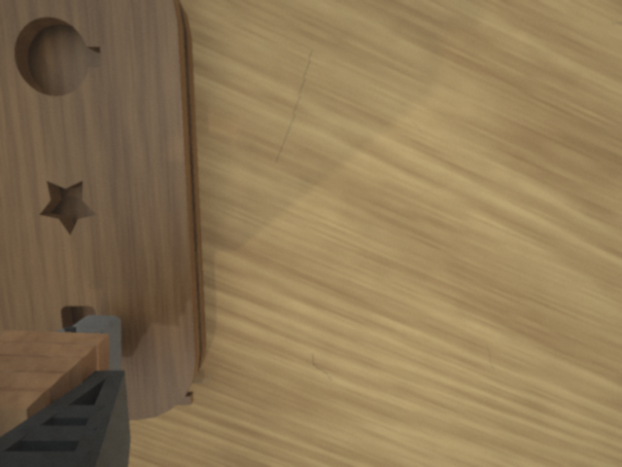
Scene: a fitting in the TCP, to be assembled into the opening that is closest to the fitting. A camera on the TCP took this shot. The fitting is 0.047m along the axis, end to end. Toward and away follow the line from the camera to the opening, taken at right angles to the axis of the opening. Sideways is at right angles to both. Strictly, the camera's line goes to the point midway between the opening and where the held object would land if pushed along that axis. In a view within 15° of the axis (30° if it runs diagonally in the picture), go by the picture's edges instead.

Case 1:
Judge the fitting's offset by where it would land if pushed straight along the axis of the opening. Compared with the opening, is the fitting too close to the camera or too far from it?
Too close
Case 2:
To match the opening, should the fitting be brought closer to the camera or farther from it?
Farther
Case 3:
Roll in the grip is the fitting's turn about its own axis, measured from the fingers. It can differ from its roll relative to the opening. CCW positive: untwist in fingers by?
+4°
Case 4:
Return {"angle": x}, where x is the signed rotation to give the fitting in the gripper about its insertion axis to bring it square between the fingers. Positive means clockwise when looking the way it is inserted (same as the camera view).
{"angle": -4}
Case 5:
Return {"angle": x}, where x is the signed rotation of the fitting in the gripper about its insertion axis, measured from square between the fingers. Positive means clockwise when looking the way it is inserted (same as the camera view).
{"angle": 4}
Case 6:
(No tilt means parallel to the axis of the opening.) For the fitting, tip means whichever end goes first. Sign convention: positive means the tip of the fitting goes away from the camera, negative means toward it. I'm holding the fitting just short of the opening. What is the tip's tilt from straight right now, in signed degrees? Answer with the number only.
3
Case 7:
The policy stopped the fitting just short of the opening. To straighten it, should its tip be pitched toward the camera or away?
Its tip should be pitched toward the camera.
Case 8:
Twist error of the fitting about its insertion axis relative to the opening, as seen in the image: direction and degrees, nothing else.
clockwise 4°
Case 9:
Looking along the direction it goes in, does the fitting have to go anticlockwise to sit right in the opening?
Yes
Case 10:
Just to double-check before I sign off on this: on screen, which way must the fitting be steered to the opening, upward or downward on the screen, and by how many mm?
Upward, 5.9 mm
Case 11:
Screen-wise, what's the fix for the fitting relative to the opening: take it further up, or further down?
Take it further up on the screen.
